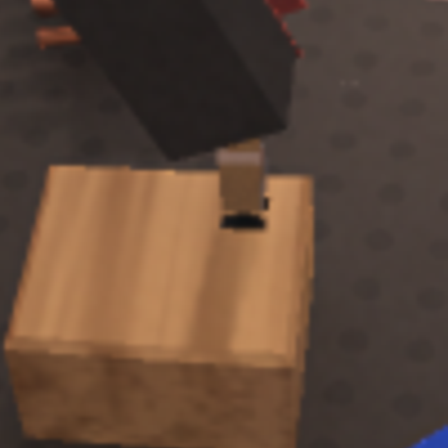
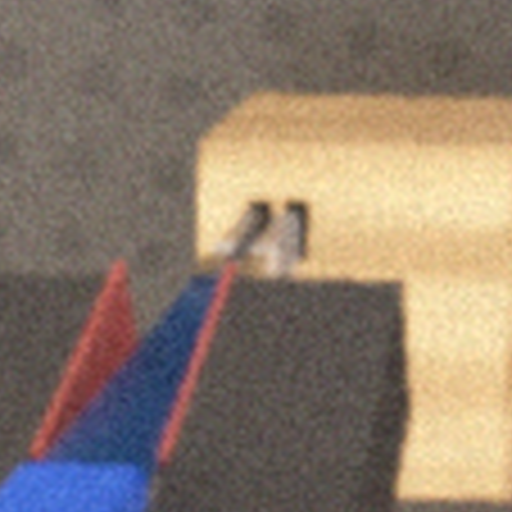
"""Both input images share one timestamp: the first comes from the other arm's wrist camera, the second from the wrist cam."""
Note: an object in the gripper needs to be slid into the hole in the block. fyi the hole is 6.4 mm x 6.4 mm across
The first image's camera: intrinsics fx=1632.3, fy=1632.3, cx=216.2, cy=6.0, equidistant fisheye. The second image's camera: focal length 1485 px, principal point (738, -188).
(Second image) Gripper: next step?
It's lined up and straight, so guide it straight in.
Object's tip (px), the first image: (244, 198)
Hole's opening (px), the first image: (245, 212)
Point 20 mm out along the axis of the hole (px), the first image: (239, 109)
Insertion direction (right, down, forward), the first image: [0.05, 0.76, 0.65]
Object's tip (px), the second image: (271, 238)
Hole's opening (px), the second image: (278, 228)
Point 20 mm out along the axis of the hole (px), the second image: (223, 301)
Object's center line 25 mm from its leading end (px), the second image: (197, 336)
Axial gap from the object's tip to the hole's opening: 2.9 mm
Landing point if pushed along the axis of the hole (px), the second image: (278, 228)
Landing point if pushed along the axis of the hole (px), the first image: (245, 212)

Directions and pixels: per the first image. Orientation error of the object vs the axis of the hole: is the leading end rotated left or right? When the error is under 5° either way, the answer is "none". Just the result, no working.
none

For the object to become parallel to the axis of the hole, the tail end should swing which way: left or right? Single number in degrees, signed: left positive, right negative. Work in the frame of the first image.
0.0
